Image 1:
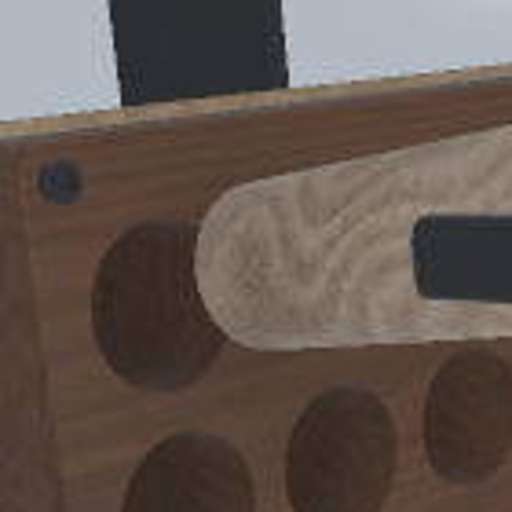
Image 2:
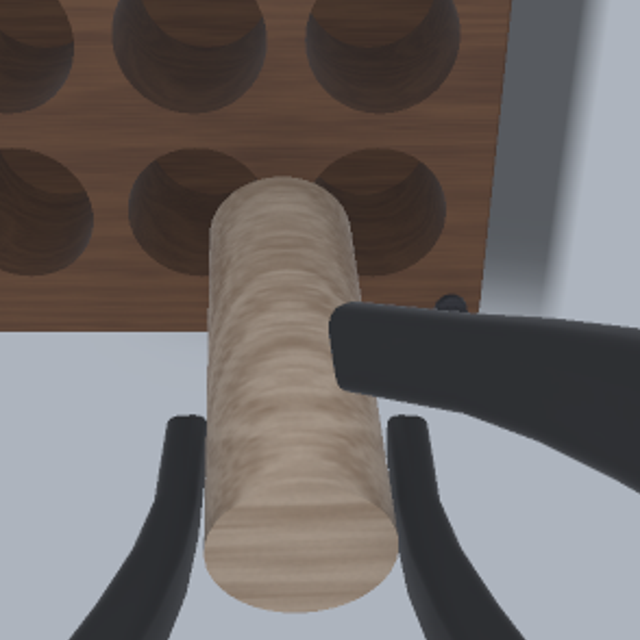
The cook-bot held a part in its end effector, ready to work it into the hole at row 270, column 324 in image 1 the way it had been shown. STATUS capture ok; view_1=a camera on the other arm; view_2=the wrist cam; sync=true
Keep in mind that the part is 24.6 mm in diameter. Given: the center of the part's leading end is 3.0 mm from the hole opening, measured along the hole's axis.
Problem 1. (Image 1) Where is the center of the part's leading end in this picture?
[265, 266]
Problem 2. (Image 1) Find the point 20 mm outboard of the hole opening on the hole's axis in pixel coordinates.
[418, 274]
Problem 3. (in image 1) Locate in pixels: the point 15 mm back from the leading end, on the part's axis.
[329, 257]
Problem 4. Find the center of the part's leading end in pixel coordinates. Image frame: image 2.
[280, 237]
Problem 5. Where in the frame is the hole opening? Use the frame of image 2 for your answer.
[198, 214]
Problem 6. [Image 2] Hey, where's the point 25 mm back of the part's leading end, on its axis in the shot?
[286, 327]
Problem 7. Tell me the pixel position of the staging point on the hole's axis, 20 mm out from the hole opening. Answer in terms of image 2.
[189, 269]
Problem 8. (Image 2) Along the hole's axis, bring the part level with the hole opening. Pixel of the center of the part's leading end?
[280, 229]
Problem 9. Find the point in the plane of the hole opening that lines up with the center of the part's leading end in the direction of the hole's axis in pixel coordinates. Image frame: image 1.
[251, 265]
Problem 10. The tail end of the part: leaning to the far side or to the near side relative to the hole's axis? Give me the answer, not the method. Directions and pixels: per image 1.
Near side
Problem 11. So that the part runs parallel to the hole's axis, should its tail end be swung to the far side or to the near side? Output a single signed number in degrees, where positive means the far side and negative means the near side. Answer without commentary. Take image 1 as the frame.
4
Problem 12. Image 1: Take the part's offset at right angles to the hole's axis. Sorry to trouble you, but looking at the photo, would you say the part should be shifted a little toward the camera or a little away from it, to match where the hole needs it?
away
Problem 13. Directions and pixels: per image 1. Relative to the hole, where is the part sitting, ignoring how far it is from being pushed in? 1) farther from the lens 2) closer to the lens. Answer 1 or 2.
2
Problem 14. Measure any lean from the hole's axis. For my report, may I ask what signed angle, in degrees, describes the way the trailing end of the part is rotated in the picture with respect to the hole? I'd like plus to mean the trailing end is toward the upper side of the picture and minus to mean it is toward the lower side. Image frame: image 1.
+6°
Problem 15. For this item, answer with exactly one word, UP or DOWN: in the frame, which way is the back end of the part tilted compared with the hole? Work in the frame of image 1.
UP
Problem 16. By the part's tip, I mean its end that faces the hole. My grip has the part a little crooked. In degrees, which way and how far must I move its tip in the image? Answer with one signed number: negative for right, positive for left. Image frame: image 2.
-4°
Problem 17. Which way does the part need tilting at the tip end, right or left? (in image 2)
Right
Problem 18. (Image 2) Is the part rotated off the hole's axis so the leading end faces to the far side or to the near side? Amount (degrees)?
Near side, 6°
